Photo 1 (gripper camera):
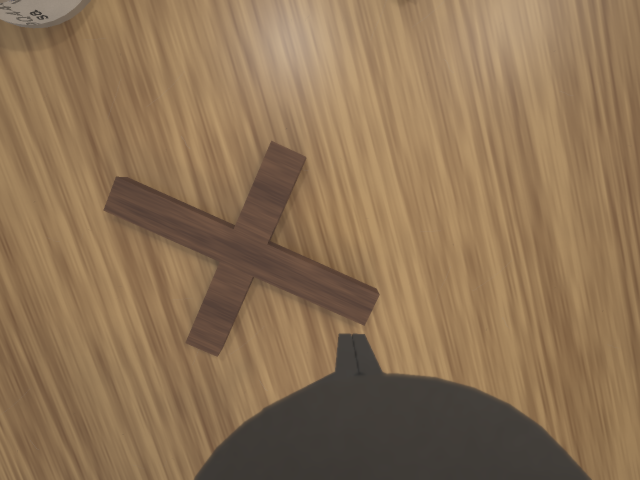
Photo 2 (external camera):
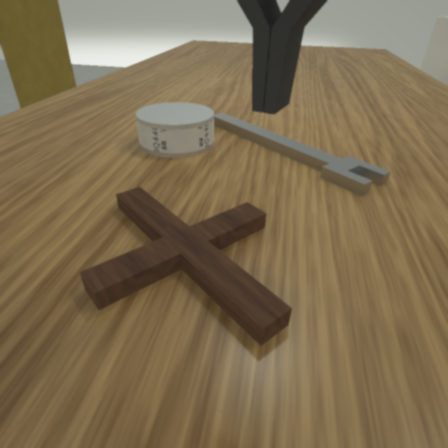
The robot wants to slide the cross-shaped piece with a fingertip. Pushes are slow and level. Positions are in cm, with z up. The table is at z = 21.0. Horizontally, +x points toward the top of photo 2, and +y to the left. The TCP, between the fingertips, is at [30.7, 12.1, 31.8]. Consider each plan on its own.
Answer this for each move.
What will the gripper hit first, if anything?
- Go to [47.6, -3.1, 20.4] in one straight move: The wrench
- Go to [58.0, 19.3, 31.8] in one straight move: Nothing
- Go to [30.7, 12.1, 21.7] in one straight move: The cross-shaped piece
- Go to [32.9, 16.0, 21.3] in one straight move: The cross-shaped piece
